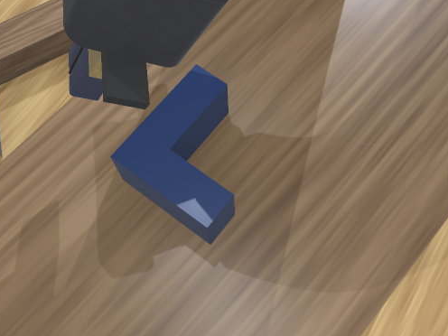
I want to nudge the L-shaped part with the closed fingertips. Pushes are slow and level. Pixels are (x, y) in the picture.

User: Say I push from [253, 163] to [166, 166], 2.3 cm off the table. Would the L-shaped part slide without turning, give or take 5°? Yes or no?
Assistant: No
